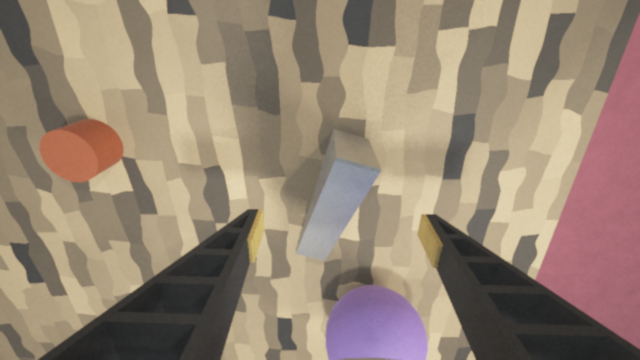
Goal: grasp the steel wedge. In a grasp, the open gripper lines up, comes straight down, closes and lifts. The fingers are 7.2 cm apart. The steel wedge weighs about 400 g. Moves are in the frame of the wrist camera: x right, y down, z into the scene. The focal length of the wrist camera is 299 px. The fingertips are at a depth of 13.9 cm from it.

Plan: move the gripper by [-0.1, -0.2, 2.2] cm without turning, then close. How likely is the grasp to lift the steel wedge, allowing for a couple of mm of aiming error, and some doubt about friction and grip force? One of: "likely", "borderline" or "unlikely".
unlikely

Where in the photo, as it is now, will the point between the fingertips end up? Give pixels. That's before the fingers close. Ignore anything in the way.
[336, 212]
